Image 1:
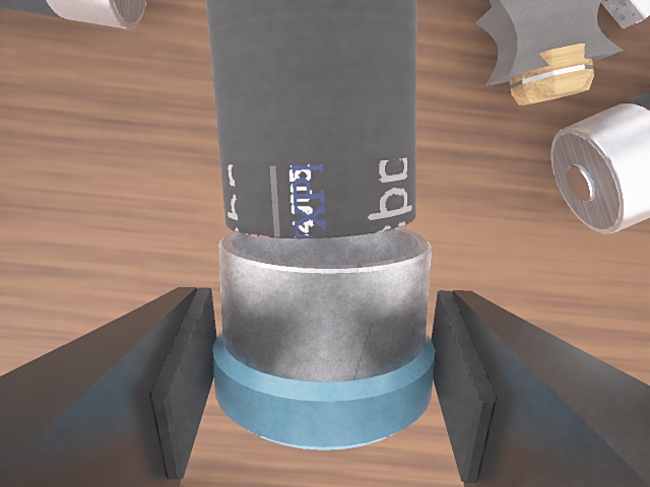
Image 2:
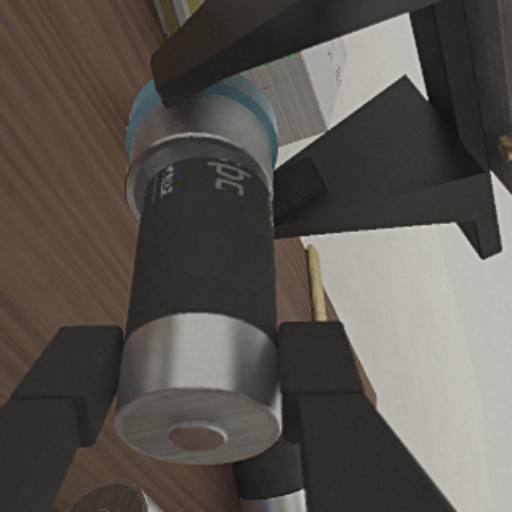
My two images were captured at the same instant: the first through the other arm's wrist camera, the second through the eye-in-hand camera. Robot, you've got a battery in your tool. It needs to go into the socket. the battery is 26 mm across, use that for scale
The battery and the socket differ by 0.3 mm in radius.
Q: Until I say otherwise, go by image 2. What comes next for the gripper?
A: Swing the battery's tail end 3 degrees toward the camera, pivoting on its tip. Shift the battery 1.9 mm left. Then push it straight in.
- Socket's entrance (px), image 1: (325, 239)
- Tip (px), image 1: (320, 219)
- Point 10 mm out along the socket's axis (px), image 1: (326, 169)
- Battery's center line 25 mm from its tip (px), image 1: (312, 26)
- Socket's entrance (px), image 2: (198, 198)
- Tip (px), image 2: (207, 208)
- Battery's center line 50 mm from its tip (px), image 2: (197, 431)
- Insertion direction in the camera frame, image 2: [0.00, -0.79, 0.61]
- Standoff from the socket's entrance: 3.2 mm
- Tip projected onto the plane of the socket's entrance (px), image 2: (208, 197)
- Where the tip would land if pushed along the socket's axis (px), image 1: (320, 242)
